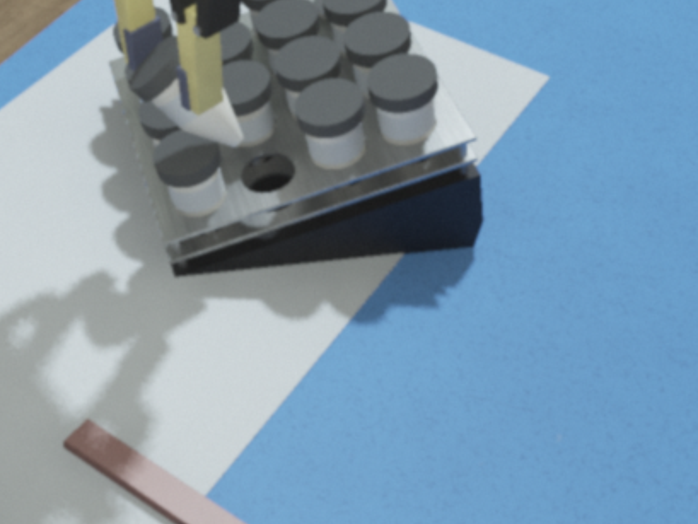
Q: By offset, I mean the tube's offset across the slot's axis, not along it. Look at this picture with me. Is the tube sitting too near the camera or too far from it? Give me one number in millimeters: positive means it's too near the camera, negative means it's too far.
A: +8 mm

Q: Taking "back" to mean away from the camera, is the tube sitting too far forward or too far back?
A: too far forward

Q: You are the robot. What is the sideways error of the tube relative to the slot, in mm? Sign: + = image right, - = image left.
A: -10 mm

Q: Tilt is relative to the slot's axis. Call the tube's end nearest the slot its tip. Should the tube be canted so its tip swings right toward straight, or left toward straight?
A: Left

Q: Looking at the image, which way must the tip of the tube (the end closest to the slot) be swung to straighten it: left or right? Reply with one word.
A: left

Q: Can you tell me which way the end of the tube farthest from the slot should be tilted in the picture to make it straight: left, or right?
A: Right

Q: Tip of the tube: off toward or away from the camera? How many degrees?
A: Toward, 17.3°

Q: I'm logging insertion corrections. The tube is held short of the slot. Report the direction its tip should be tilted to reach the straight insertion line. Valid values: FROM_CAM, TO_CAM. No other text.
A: FROM_CAM

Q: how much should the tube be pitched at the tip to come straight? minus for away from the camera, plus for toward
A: -17.3°
